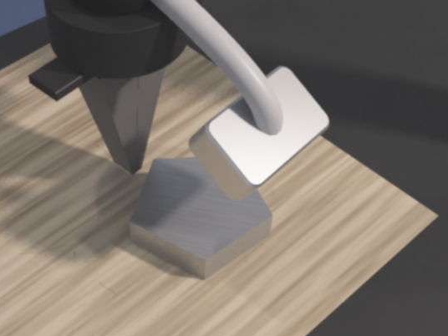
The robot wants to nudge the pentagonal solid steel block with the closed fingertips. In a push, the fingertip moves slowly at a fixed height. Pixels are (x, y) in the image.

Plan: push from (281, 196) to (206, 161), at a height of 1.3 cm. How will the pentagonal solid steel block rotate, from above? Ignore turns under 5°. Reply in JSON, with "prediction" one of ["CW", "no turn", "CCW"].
{"prediction": "CCW"}
